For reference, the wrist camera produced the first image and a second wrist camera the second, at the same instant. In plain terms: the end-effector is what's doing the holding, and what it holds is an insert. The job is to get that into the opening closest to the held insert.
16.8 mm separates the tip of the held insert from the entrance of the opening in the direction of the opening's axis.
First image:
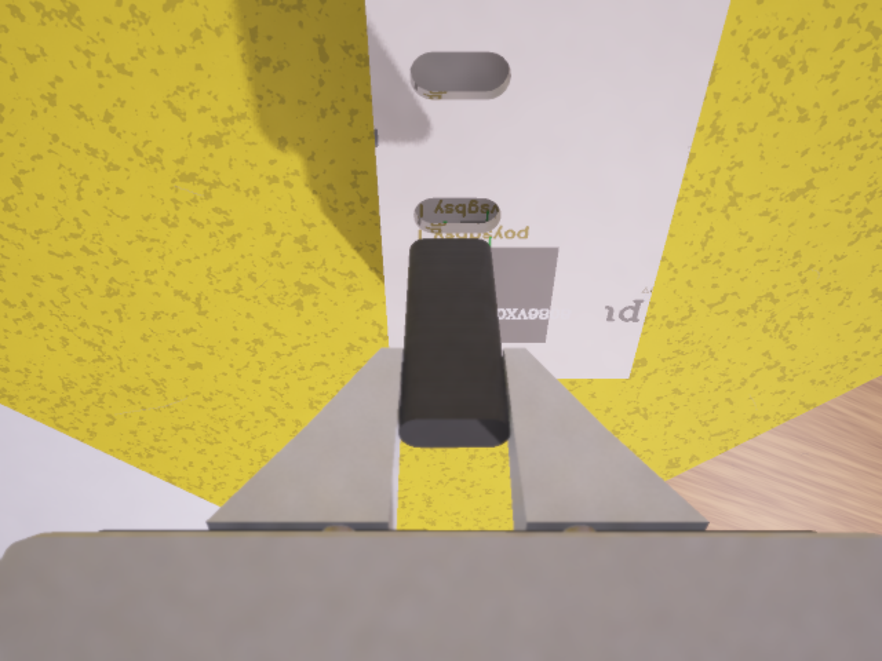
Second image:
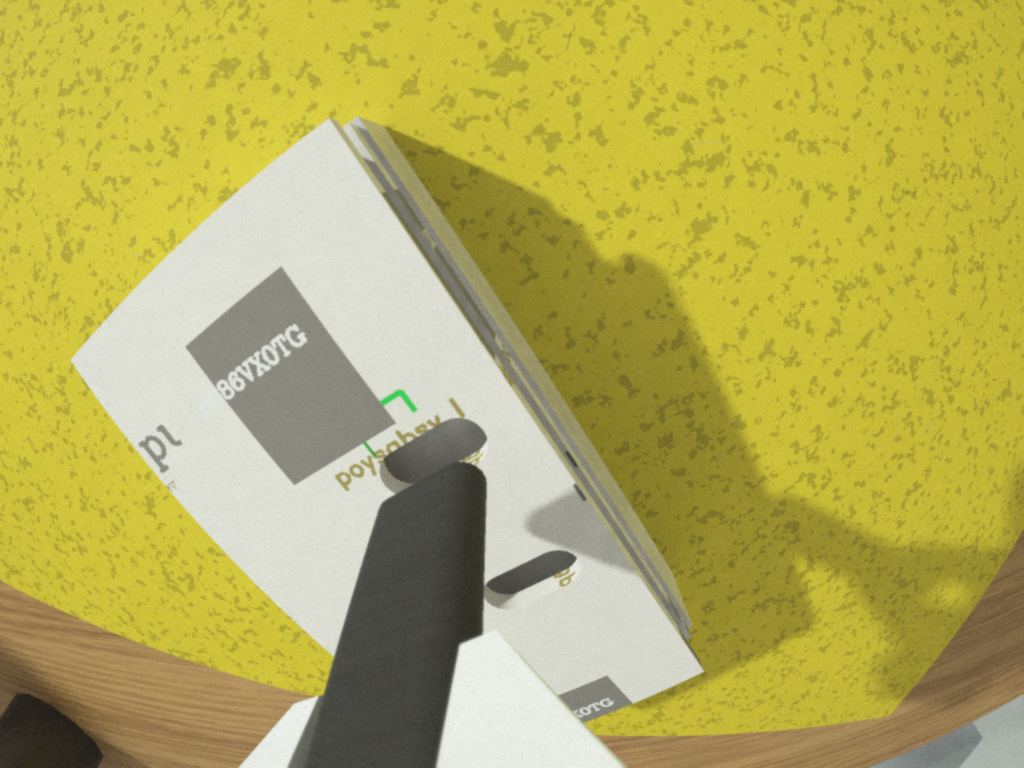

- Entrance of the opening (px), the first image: [457, 216]
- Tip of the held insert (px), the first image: [450, 251]
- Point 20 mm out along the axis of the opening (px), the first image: [458, 257]
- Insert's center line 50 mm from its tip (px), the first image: [453, 394]
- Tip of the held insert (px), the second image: [431, 499]
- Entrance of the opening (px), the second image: [432, 459]
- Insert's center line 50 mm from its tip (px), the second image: [387, 760]
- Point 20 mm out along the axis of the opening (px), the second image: [420, 517]
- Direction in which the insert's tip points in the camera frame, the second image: [-0.02, -0.37, 0.93]
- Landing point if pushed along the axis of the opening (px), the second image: [439, 452]
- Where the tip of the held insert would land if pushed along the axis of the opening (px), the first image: [449, 217]
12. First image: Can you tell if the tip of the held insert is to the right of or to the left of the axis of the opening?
Left
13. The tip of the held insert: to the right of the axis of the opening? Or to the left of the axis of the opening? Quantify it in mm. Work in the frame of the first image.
Left, 2.1 mm
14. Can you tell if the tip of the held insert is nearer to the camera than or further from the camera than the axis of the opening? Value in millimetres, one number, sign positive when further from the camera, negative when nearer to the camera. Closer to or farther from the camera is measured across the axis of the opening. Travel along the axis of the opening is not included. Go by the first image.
0.3
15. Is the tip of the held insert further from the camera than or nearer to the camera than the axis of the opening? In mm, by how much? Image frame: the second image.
Nearer, 1.8 mm
